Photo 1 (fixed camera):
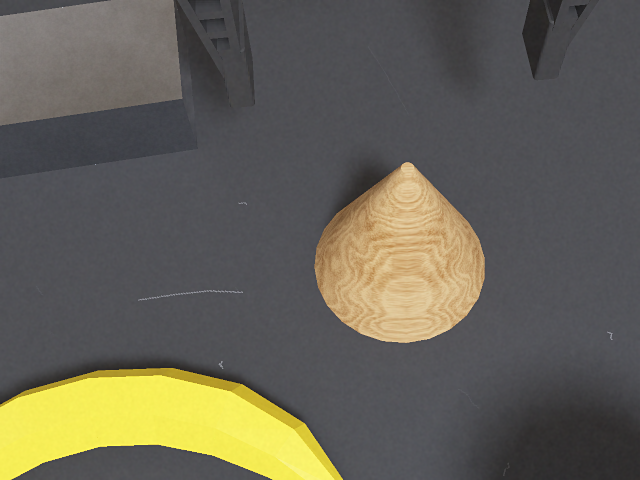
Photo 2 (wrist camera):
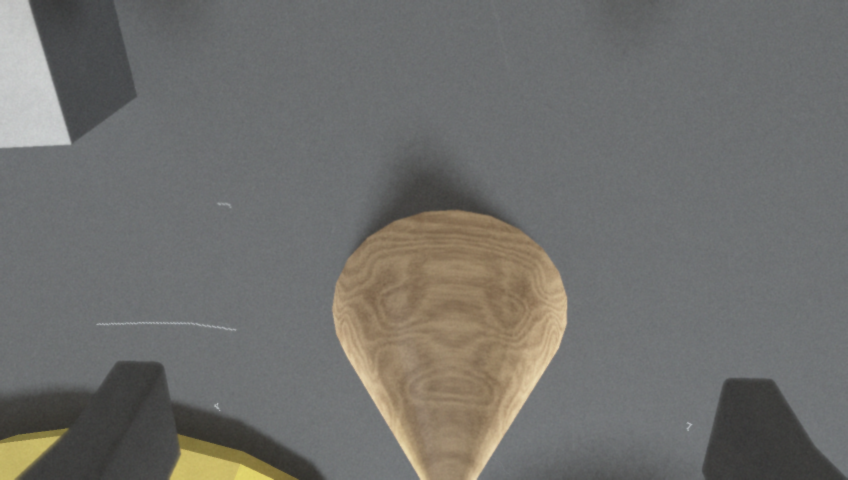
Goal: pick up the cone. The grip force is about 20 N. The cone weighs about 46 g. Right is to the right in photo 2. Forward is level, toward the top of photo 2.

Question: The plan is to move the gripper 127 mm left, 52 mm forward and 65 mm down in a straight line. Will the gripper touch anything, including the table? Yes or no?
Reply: Yes
